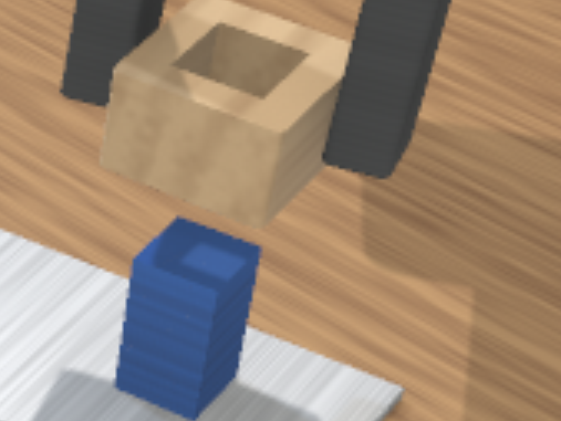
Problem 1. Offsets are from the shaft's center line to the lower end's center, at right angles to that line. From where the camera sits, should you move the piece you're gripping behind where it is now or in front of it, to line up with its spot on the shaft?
In front

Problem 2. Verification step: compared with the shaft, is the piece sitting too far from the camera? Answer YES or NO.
YES

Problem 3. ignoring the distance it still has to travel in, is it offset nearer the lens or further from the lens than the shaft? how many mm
further from the lens, 10 mm

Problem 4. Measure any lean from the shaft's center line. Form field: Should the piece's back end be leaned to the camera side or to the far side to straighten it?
The back end should be leaned 2° to the far side.

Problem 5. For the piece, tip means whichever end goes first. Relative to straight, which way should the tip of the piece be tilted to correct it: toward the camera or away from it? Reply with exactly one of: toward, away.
toward

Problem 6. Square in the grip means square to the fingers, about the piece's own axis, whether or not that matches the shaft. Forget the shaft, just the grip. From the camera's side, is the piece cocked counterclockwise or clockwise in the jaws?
clockwise

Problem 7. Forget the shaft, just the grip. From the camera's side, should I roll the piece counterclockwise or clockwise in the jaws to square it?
counterclockwise

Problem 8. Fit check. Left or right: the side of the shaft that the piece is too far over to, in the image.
Right

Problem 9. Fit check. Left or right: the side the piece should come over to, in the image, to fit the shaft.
Left
